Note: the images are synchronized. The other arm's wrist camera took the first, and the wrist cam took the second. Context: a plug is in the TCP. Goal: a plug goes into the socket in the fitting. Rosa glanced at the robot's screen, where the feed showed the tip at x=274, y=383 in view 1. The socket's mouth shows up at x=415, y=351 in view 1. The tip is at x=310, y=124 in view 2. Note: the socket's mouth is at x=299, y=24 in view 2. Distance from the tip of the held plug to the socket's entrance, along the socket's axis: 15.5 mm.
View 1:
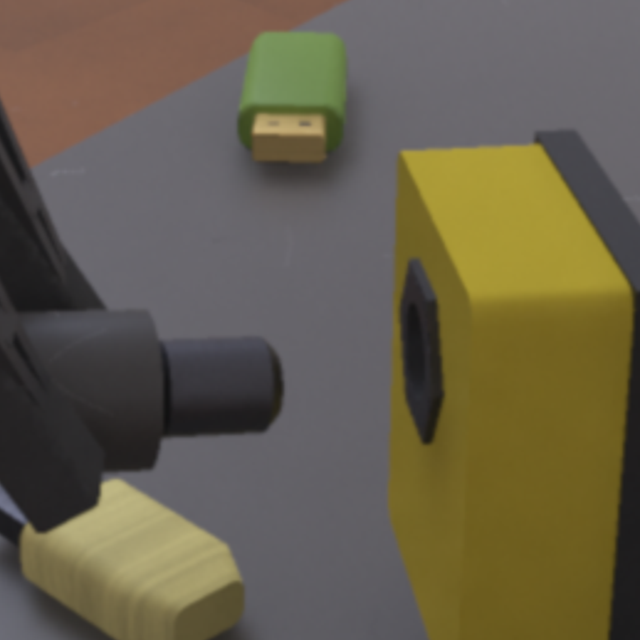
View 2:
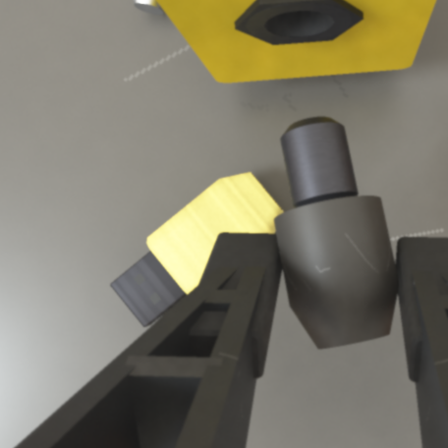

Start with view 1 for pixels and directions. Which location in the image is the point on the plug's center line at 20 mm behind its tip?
x=90, y=392
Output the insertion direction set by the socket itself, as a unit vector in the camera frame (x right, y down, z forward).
[0.98, -0.05, 0.18]
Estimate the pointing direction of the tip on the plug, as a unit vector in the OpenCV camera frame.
[0.95, -0.01, 0.32]
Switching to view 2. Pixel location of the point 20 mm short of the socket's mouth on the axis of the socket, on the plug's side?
x=309, y=150
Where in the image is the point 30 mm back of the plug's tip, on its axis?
x=348, y=312
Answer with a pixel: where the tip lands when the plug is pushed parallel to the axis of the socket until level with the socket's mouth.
x=303, y=29
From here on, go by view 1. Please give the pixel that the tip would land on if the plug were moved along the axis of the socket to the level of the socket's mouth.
x=415, y=374
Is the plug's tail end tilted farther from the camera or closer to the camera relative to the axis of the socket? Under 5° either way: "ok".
closer
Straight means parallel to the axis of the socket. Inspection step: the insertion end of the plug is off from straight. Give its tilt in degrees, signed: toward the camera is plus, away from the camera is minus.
-8.5°
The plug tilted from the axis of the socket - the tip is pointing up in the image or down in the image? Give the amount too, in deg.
down, 1.4°
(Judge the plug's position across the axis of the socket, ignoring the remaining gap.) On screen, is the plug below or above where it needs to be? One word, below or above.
below
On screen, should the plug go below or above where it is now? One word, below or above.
above
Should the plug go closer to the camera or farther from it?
Closer
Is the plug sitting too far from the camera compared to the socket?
Yes
